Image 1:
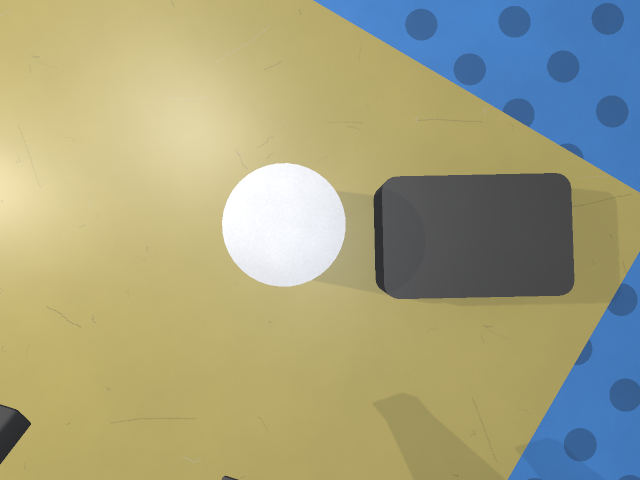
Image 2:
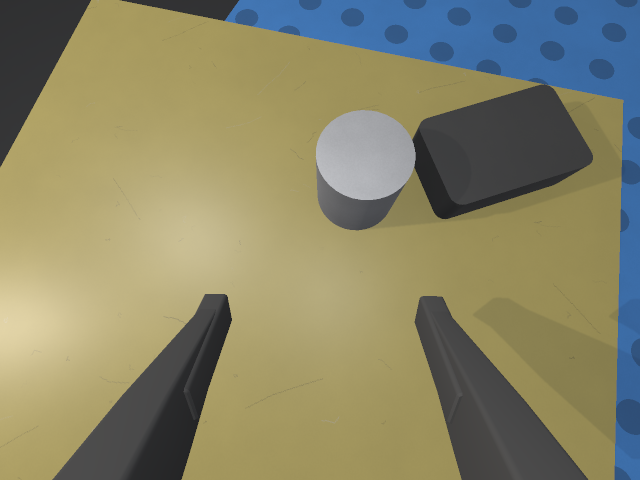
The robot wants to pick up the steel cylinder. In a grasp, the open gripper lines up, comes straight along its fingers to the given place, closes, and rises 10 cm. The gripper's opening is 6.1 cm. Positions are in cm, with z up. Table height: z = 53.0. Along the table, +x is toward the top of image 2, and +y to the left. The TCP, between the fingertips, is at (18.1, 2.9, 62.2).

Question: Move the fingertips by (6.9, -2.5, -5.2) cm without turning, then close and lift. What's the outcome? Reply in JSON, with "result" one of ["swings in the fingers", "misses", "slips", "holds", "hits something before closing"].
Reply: {"result": "holds"}
